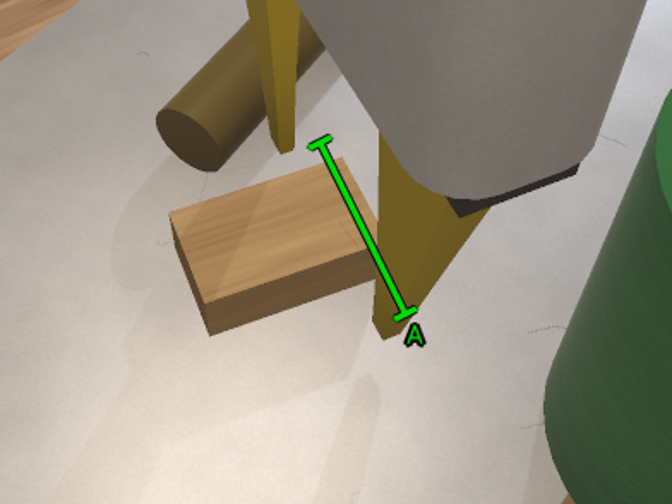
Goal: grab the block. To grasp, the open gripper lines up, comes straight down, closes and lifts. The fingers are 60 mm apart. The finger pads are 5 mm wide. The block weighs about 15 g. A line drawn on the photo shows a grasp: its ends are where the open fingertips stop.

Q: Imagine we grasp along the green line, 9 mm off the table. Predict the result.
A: It's held firmly, and lifts cleanly.
